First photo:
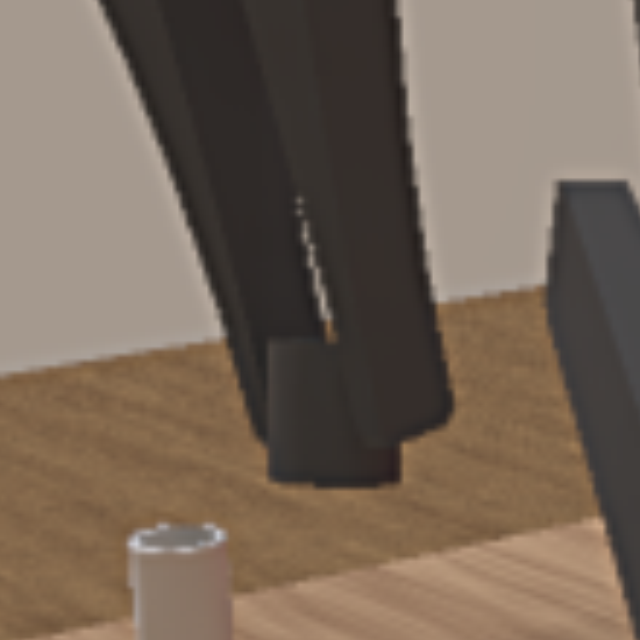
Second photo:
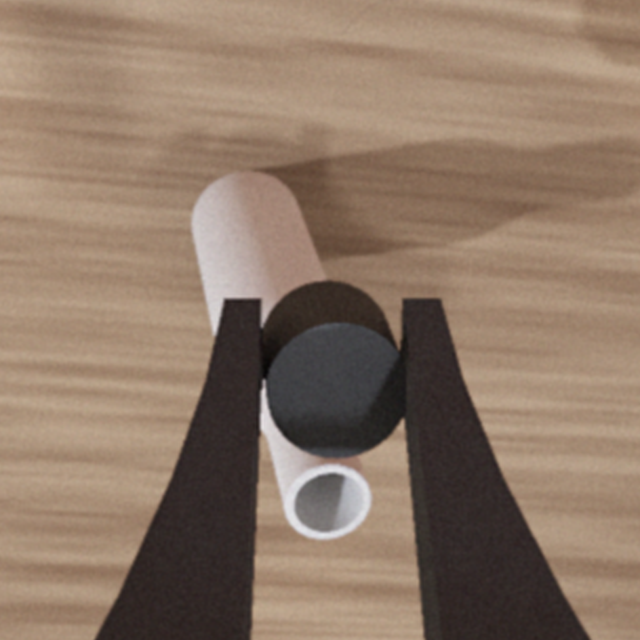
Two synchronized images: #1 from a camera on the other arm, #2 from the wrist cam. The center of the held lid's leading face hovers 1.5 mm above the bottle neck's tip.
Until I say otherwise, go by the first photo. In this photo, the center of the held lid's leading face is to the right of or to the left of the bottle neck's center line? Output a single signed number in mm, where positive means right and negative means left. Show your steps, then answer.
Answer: Leading end at (335, 482), bottle neck at (177, 537)
Gap along the axis ≈ 1.5 mm
Pushed straight on, it lands at (335, 494)
Its miss has a component of 161.0 px right
Scale that way ≈ 8.53 px/mm
Offset = 161.0 / 8.53 = 18.9 mm
Answer: +18.9

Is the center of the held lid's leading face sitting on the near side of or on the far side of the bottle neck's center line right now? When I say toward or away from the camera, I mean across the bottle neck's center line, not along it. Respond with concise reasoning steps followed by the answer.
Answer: The first photo: leading end at (335, 482), bottle neck at (177, 537)
The second photo: leading end at (325, 342), bottle neck at (328, 502)
Let g be the gap along the axis, d the offset away from the first photo's camera, and s the offset to the right in the first photo
s ≈ 18.9 mm
In the first photo it looks 5.2 mm out along the axis: 0.97 g + 0.26 d - 0.01 s = 5.2
In the second photo it looks -18.5 mm out along the axis: 0.57 g - 0.63 d - 0.52 s = -18.5
Solving: g = 1.5 mm, d = 15.1 mm
Answer: Far side

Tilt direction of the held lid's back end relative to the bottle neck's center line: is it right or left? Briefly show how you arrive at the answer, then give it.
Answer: Leading end at (335, 482)
10 mm back along its center line: (335, 398)
If it were straight, that would be at (329, 400)
The difference has a component of 6.5 px right
At about 8.35 px/mm, that's 6.5 / 8.35 = 0.8 mm
Its back end leans asin(0.8 / 10) = 5° that way, so its leading end points left
Answer: Right

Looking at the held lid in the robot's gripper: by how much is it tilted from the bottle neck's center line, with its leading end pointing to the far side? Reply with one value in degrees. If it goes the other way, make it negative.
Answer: -9
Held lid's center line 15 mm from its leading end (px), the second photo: (336, 385)
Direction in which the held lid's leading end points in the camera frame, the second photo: [-0.07, -0.24, 0.97]
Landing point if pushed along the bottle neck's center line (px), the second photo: (323, 336)
